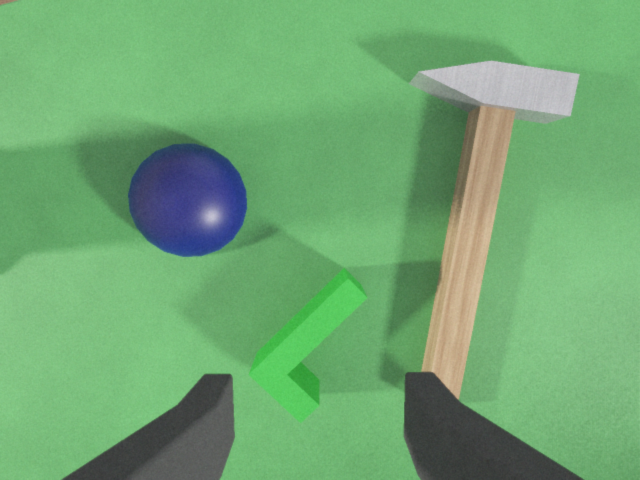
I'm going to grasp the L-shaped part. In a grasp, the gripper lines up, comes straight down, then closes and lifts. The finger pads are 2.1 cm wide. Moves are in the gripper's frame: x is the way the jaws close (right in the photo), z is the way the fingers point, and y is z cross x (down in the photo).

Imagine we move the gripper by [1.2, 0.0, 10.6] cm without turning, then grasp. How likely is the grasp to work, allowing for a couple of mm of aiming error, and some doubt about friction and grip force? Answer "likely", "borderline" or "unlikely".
likely
